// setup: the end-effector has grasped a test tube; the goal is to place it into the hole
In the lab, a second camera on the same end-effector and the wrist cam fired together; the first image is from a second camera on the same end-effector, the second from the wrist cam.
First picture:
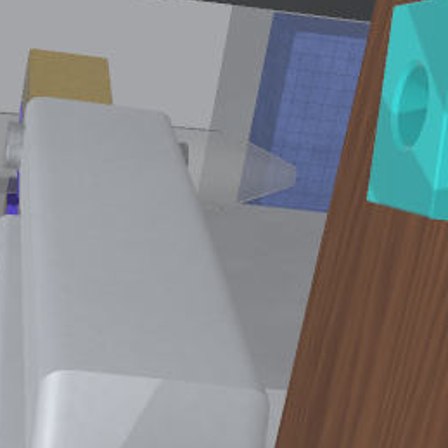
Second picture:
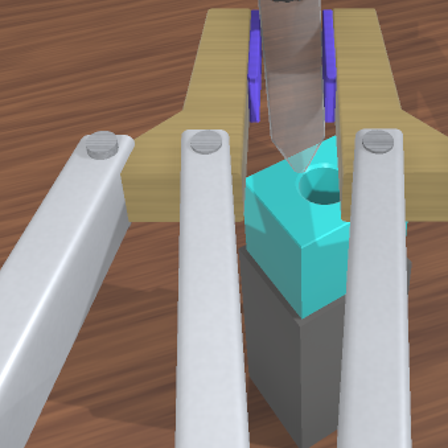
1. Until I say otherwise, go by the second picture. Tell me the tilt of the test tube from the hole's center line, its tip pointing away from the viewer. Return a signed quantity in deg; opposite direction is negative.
0

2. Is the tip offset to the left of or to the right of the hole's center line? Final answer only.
Left

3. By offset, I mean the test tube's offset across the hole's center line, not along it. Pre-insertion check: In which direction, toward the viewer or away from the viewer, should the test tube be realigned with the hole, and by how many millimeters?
Away from the viewer, 12.9 mm

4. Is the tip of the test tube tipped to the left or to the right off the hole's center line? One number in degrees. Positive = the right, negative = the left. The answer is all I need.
2
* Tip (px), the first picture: (293, 175)
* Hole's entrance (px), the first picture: (409, 105)
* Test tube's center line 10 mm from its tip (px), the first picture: (221, 170)
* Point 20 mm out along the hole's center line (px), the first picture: (274, 89)
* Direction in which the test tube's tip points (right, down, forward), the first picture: [0.99, 0.08, 0.06]
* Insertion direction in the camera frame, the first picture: [0.99, 0.11, 0.08]
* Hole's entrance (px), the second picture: (324, 183)
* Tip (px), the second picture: (300, 168)
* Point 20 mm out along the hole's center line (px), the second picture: (324, 118)
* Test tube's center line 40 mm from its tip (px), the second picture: (289, 8)
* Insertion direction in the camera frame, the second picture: [0.02, 0.78, 0.63]
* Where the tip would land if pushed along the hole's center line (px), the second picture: (300, 226)
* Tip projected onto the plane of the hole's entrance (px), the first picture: (418, 189)
